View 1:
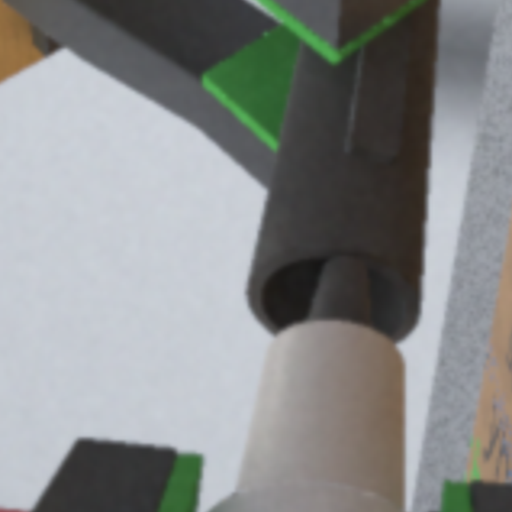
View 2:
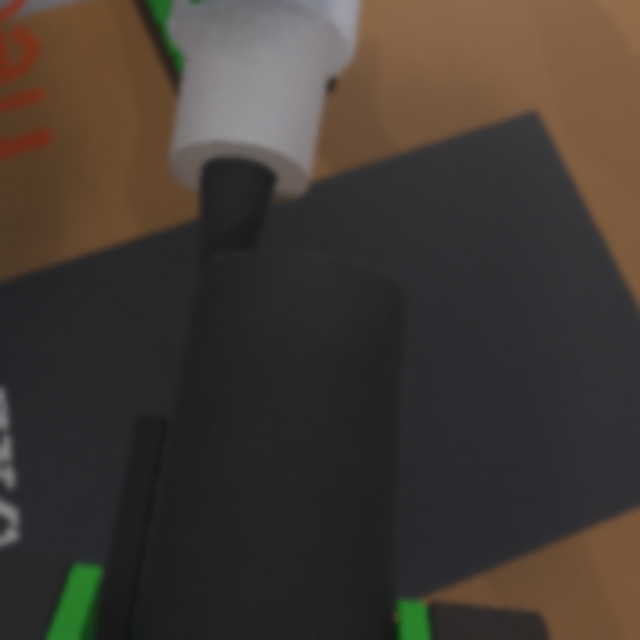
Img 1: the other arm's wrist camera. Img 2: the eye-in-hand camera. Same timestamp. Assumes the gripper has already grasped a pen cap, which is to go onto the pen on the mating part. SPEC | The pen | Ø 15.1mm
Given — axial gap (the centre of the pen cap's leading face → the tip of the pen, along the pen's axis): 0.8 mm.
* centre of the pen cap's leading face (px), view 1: x=333, y=305
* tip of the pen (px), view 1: x=345, y=270
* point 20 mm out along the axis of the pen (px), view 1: x=362, y=115
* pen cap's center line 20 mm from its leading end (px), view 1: x=354, y=151
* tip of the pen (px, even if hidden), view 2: x=221, y=275
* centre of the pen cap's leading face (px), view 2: x=301, y=290
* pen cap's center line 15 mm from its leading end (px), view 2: x=279, y=485
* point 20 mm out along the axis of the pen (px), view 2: x=177, y=538
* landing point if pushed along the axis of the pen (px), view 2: x=302, y=281
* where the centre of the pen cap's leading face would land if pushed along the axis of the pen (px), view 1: x=332, y=312
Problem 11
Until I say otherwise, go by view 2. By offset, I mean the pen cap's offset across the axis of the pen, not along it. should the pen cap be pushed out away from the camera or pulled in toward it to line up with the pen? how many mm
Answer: pushed out away from the camera, 1.3 mm
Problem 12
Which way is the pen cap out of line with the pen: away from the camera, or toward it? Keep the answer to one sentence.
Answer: It is out of line toward the camera.
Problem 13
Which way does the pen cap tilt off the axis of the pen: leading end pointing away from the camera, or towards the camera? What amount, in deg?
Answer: 1.3° towards
